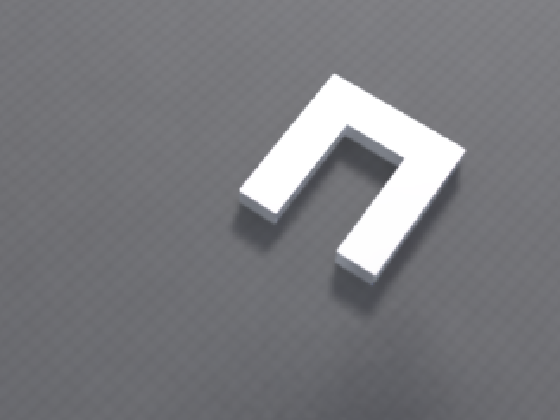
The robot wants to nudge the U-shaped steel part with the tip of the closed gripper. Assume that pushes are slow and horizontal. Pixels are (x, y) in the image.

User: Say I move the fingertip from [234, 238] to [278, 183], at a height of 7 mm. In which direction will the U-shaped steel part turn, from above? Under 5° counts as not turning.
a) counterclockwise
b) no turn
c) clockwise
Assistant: c
